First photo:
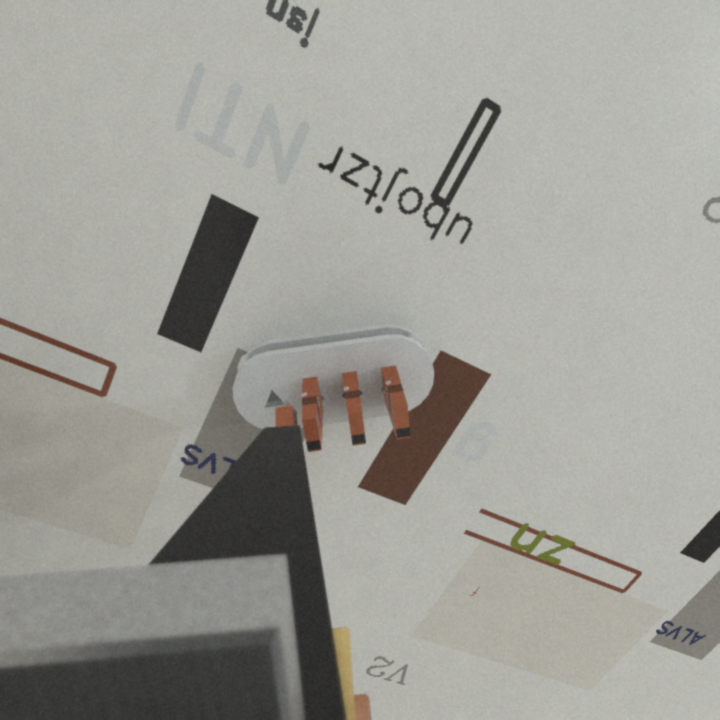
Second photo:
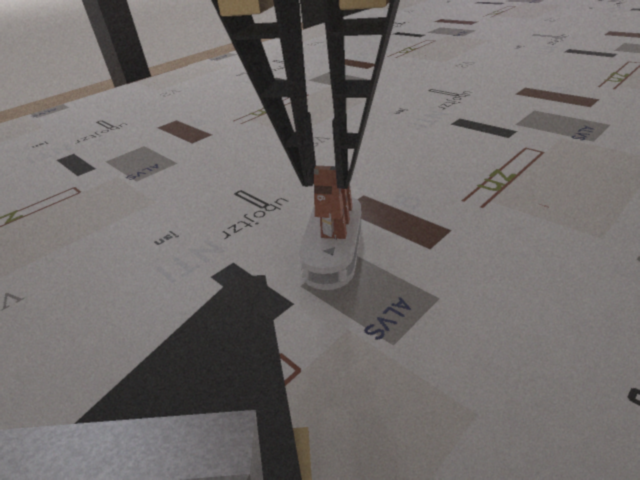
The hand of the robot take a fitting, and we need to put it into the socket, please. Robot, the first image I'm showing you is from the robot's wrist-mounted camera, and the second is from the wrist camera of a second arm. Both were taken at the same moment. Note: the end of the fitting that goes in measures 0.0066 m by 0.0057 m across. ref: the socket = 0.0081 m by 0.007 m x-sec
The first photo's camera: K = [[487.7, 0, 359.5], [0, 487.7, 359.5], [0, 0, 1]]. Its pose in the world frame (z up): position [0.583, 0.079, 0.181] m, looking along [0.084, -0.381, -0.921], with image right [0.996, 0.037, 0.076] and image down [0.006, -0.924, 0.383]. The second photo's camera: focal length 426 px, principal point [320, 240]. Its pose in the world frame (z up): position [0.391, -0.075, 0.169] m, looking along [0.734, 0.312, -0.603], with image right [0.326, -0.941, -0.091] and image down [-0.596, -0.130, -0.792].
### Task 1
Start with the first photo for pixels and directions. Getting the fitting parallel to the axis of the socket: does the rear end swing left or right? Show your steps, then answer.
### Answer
Tip at [287, 407]
10 mm back along its center line: [287, 422]
If it were straight, that would be at [285, 421]
The difference has a component of 2.0 px right
At about 2.98 px/mm, that's 2.0 / 2.98 = 0.7 mm
Its rear end leans asin(0.7 / 10) = 4° that way, so its tip points left
Answer: left
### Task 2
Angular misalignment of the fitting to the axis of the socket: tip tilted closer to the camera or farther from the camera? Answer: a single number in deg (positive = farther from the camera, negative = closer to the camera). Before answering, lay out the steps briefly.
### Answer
If it were straight, the fitting would be seen about 28° from end-on
It's seen about 29° from end-on
Its rear end leans 29 - 28 = 1° farther from the camera, so its tip points closer to the camera
Answer: -1
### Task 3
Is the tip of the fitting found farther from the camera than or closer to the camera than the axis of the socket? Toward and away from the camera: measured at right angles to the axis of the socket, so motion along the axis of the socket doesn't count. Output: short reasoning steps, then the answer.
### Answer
The first photo: tip at [287, 407], socket at [274, 400]
The second photo: tip at [329, 233], socket at [330, 251]
Let g be the gap along the axis, d the offset away from the first photo's camera, and s the offset to the right in the first photo
s ≈ 5.0 mm
In the first photo it looks 1.7 mm out along the axis: 0.46 g + 0.88 d - 0.03 s = 1.7
In the second photo it looks 9.9 mm out along the axis: 0.78 g - 0.32 d + 0.54 s = 9.9
Solving: g = 8.3 mm, d = -2.2 mm
Answer: closer
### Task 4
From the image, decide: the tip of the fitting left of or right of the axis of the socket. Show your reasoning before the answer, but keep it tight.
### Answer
Tip at [287, 407], socket at [274, 400]
Gap along the axis ≈ 8.3 mm
Pushed straight in, it lands at [288, 397]
Its miss has a component of 13.6 px right
Scale that way ≈ 2.71 px/mm
Offset = 13.6 / 2.71 = 5.0 mm
Answer: right
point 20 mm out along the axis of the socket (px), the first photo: [269, 428]
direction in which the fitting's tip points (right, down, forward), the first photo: [-0.14, -0.40, 0.90]
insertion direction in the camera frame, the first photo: [-0.08, -0.38, 0.92]
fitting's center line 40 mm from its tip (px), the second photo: [326, 169]
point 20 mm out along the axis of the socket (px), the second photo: [327, 222]
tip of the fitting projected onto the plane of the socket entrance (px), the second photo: [330, 245]
